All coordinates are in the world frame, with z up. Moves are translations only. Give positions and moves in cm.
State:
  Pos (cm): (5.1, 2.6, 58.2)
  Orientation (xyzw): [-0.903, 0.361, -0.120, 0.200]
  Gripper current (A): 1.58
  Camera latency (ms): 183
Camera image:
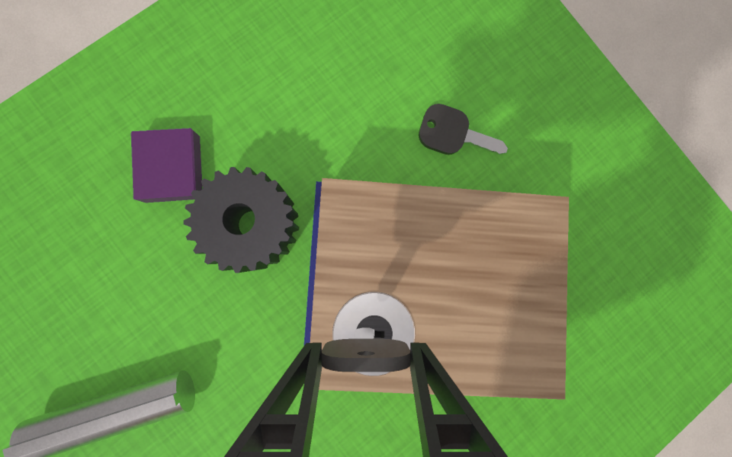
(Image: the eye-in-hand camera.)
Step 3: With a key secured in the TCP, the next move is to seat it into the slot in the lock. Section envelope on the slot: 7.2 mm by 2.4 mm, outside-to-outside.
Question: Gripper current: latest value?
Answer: 1.58 A
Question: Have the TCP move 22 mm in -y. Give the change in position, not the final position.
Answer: (0.0, -2.2, 0.0)
